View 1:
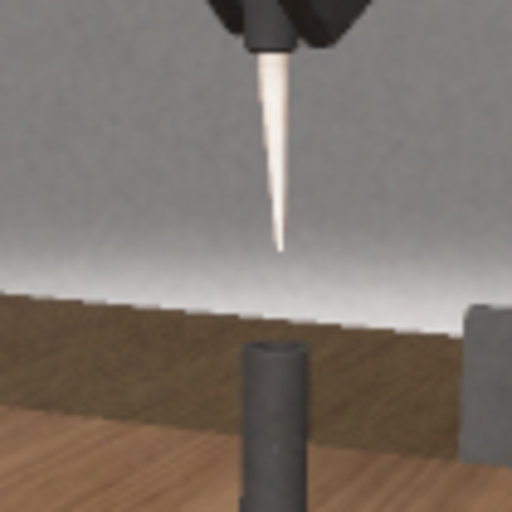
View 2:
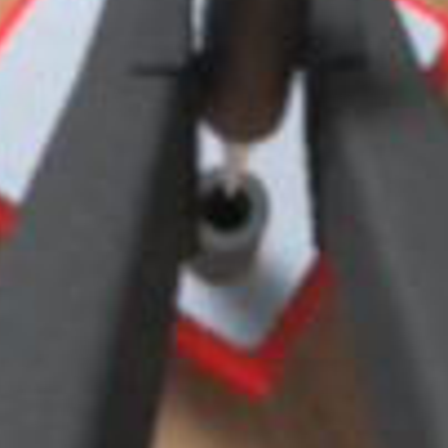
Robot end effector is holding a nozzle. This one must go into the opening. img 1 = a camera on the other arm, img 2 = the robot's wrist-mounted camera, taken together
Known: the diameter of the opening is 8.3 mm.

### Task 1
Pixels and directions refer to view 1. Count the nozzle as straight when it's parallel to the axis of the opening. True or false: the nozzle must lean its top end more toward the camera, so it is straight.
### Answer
False
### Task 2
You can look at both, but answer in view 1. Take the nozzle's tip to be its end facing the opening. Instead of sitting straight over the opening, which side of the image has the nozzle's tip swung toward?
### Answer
Right
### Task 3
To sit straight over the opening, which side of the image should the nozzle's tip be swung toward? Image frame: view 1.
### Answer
Left
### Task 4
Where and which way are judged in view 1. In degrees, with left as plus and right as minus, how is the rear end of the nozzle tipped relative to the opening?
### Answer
+3.3°
